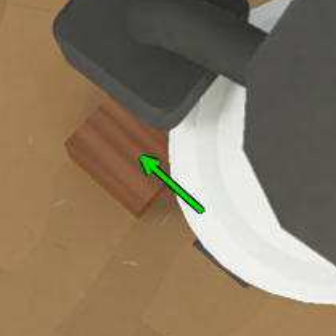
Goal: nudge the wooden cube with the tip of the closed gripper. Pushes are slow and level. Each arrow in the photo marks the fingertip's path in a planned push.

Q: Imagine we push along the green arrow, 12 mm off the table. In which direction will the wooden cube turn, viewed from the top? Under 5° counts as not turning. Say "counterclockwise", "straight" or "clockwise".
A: straight
